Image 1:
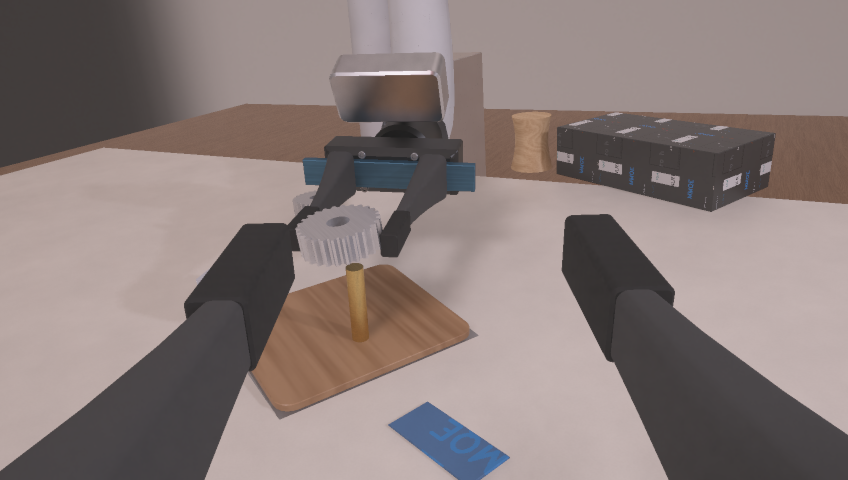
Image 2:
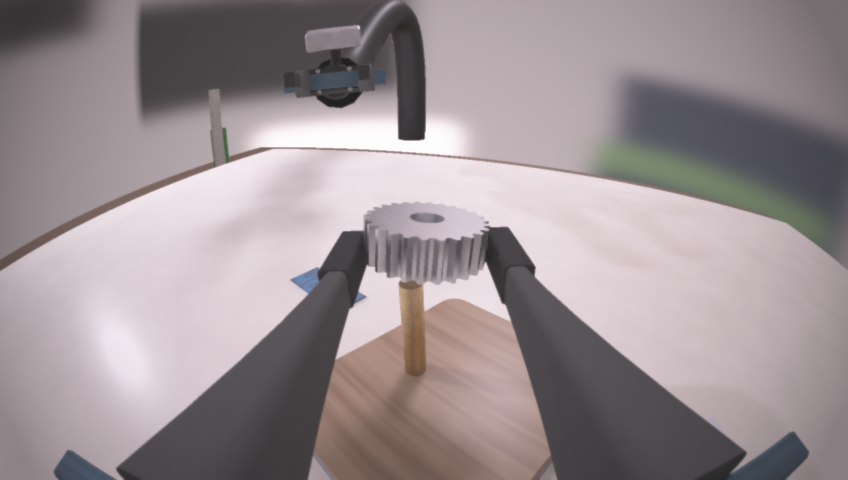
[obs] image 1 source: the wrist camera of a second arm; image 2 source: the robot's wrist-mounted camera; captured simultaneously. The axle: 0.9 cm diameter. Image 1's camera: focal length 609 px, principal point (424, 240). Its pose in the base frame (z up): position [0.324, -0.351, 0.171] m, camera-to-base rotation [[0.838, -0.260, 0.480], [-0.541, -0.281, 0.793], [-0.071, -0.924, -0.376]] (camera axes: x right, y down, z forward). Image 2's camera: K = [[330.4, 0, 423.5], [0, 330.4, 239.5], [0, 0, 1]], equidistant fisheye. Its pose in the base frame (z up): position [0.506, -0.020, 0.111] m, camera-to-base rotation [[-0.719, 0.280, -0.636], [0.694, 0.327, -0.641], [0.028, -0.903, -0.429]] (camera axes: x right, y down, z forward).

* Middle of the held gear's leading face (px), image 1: (343, 246)
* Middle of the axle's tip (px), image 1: (354, 267)
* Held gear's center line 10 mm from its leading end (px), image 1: (339, 228)
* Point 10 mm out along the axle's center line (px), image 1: (352, 249)
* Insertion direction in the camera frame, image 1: [0.03, 0.90, 0.44]
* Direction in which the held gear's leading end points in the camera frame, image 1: [0.13, 0.89, 0.44]
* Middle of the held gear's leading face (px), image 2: (424, 255)
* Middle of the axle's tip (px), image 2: (410, 283)
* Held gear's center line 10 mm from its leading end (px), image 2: (426, 228)
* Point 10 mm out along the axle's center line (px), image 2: (409, 257)
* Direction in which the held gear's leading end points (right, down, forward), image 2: [-0.07, 0.93, 0.36]
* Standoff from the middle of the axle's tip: 10.9 mm
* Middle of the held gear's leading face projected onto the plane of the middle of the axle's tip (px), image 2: (425, 283)
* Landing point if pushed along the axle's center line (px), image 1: (345, 265)

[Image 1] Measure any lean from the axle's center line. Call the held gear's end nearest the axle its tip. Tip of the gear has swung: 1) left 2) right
2

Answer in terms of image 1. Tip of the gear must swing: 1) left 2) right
1

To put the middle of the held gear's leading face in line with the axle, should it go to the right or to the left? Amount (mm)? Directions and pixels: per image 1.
4.6 mm right

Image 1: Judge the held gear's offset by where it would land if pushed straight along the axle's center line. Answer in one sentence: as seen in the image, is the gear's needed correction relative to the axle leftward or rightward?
Its needed correction is rightward.

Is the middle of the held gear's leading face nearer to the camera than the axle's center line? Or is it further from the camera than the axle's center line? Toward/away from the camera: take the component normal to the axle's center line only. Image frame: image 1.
Further

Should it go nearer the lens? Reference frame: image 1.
Yes
